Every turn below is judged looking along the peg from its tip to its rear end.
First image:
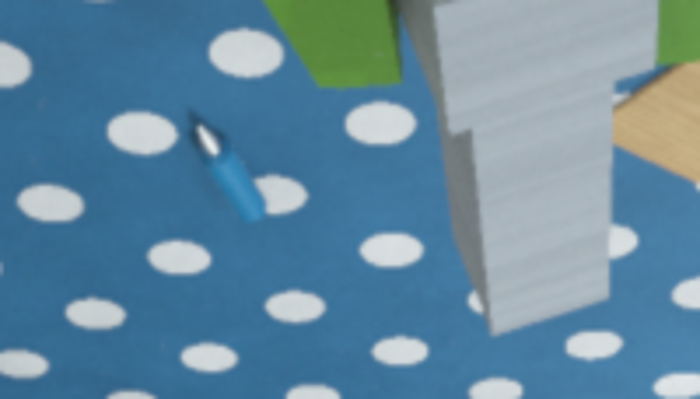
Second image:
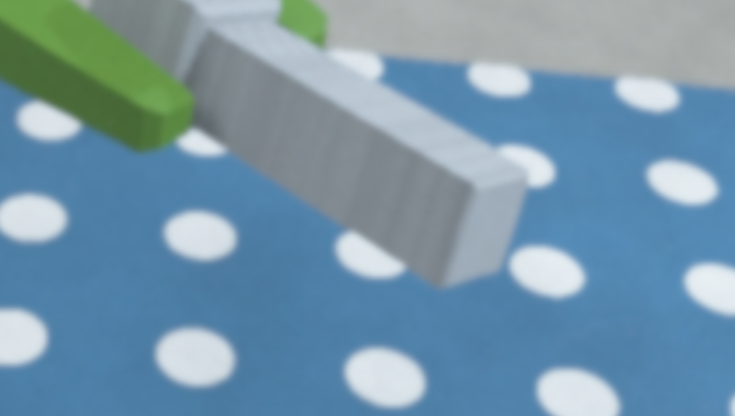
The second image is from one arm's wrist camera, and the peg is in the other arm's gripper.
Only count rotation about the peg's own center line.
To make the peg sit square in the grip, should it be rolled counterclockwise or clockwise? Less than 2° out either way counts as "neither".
Counterclockwise
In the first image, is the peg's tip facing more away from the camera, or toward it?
Away
